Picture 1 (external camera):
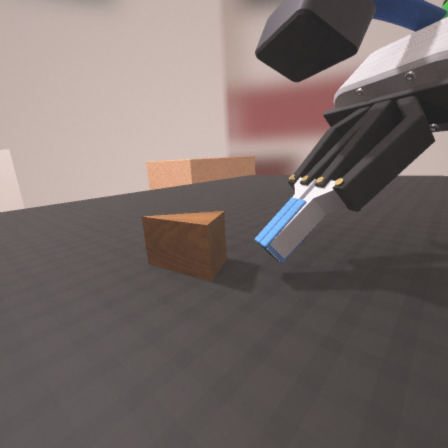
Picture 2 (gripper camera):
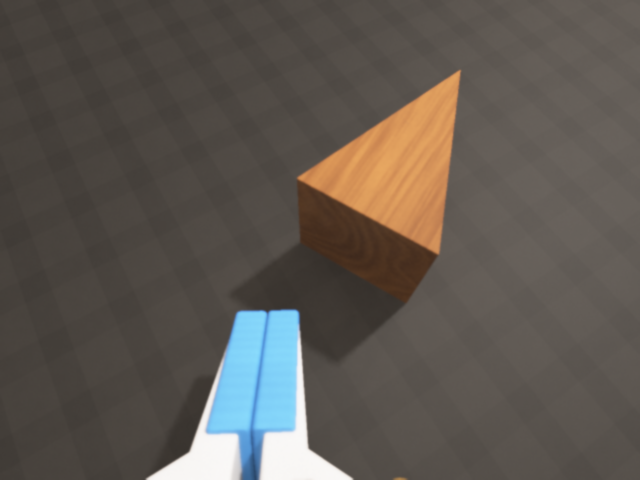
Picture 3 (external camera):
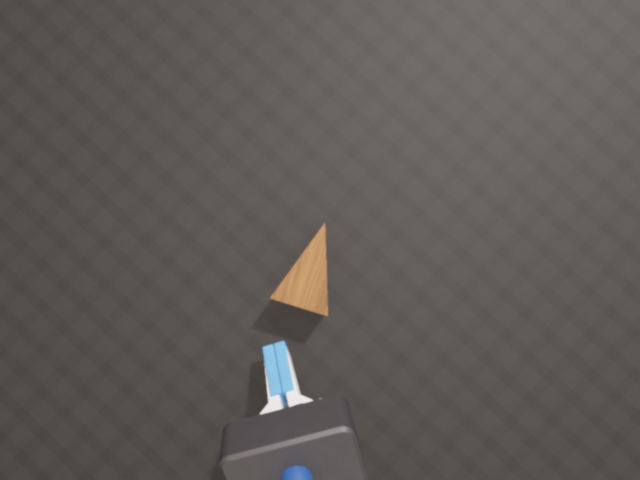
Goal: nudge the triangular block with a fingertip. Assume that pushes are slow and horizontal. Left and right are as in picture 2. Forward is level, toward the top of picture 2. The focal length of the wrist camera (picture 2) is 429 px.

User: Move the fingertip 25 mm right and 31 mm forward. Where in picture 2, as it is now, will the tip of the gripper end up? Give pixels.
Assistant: [363, 230]

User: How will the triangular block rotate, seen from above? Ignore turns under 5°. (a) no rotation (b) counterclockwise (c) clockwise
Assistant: a

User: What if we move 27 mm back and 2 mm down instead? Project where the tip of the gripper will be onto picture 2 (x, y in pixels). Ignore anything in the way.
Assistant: [264, 459]
